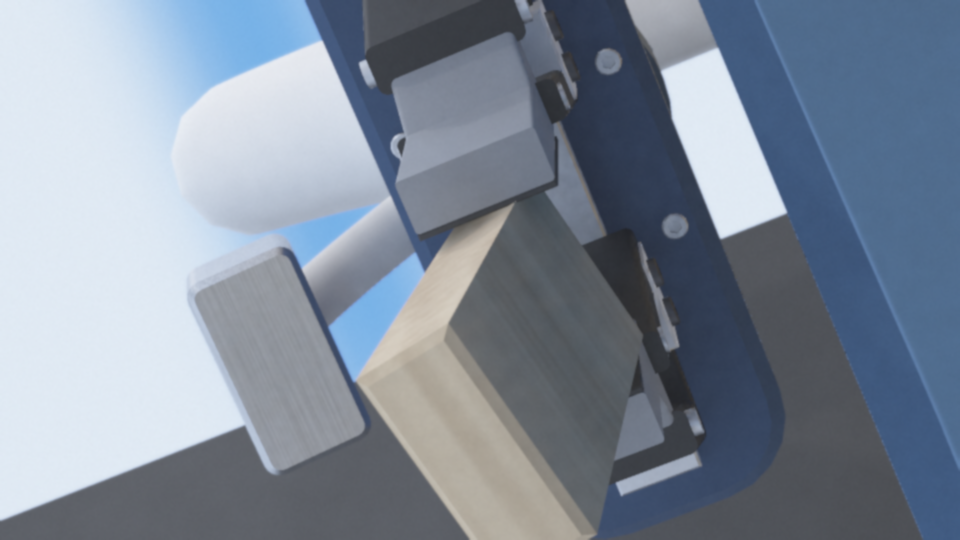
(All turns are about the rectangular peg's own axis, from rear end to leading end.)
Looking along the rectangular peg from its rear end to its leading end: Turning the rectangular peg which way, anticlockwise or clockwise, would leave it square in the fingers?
anticlockwise
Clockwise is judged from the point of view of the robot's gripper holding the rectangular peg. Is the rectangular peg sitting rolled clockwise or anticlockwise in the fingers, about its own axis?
clockwise
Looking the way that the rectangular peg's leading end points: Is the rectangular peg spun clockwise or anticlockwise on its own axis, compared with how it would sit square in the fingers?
clockwise
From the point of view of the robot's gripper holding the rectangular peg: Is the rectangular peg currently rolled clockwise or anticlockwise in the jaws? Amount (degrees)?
clockwise, 12°
